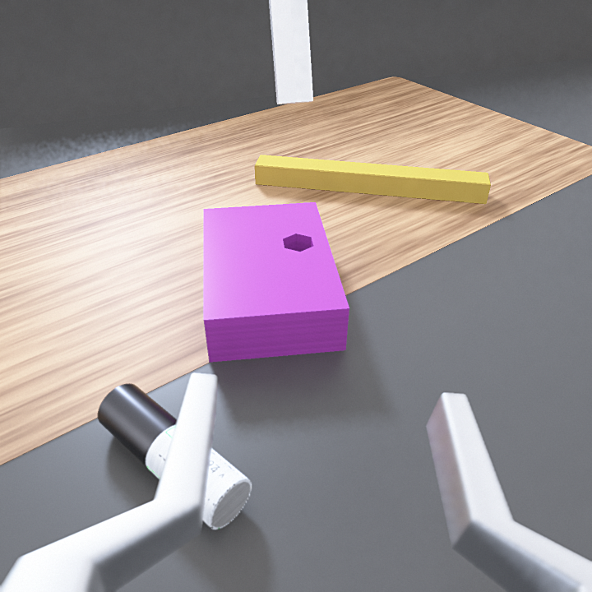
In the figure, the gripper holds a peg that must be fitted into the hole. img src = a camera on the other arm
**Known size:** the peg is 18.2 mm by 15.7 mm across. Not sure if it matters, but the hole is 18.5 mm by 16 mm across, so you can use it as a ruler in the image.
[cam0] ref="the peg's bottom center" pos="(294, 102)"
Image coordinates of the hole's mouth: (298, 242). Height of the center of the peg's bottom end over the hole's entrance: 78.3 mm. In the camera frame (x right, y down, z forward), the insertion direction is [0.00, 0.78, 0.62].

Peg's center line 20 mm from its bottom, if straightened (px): (295, 57)
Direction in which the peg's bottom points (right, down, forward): [0.07, 0.95, 0.29]
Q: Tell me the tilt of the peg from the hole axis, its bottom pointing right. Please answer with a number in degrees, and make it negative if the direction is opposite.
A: 5
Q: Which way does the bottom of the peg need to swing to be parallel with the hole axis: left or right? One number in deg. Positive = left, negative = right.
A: 5
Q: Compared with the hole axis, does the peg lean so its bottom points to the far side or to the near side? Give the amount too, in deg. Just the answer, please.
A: Near side, 21°
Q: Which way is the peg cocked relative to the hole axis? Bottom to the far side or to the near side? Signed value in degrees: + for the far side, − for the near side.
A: -21
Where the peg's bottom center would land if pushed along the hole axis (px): (294, 245)
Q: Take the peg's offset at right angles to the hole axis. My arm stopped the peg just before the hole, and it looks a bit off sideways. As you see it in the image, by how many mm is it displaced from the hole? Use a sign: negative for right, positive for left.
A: +2.0 mm
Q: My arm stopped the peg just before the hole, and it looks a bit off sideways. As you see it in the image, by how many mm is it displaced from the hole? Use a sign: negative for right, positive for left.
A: +2.0 mm
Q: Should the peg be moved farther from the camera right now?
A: Yes
